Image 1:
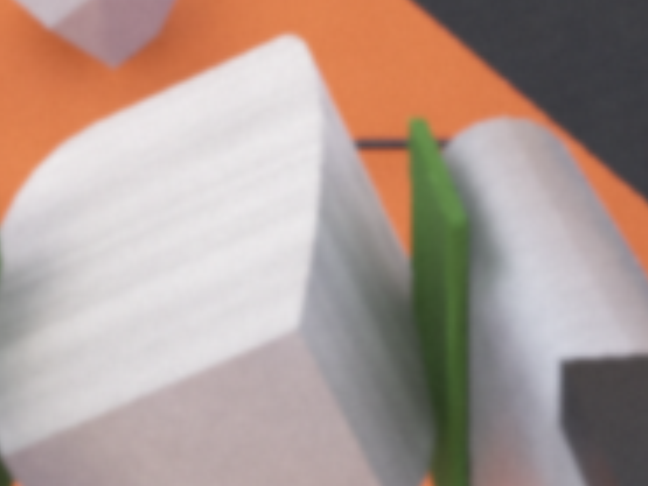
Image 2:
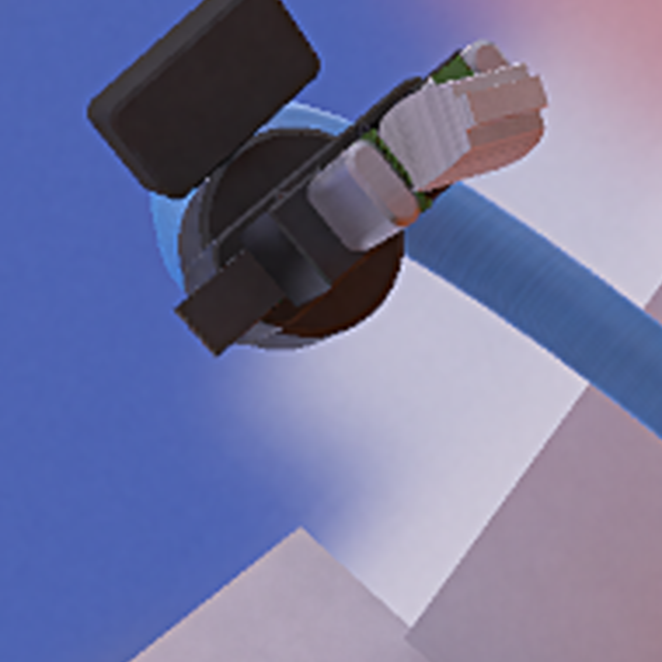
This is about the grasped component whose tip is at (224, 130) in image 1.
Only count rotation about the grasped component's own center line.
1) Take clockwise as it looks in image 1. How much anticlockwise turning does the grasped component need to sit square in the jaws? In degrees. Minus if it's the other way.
-23
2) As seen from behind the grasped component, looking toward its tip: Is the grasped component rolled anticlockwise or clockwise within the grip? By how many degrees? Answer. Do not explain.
Anticlockwise, 23 degrees
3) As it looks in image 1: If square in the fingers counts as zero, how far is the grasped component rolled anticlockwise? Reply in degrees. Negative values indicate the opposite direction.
+23
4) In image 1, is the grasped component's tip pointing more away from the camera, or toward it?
Away
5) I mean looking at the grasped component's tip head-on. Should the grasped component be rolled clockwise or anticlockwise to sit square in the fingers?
Anticlockwise
